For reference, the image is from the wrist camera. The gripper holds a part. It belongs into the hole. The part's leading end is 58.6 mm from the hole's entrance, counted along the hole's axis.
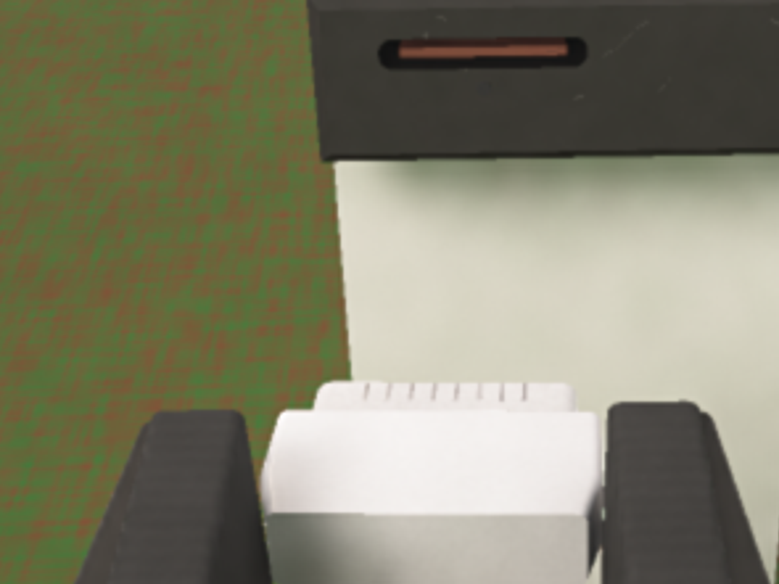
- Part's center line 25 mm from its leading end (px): [429, 534]
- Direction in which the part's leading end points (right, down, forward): [0.02, -0.53, 0.85]

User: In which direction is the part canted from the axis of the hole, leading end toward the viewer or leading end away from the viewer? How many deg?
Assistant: 0°

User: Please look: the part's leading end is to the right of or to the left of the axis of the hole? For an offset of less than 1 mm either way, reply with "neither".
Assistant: Left

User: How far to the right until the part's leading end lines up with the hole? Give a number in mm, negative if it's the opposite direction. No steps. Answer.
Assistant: 3

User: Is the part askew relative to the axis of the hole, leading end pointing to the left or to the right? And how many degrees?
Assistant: Right, 2°
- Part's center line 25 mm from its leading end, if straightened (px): [441, 533]
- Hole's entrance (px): [483, 53]
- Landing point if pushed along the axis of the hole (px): [457, 186]
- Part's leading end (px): [447, 397]
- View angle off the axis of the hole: 18°

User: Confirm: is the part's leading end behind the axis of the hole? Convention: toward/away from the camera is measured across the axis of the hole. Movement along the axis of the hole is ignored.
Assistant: Yes

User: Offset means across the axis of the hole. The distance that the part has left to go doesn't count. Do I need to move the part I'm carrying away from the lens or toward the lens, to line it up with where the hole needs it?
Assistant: I need to move it toward the lens.
